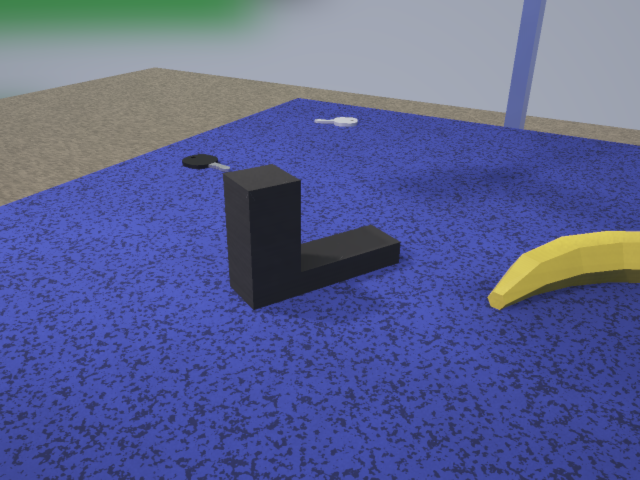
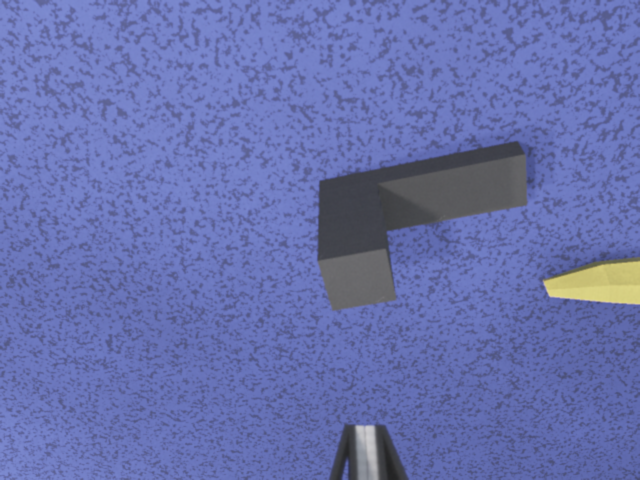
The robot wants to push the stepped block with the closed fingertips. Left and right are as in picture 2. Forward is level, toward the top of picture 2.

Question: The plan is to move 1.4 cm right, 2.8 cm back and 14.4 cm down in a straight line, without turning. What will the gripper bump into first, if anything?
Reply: The stepped block
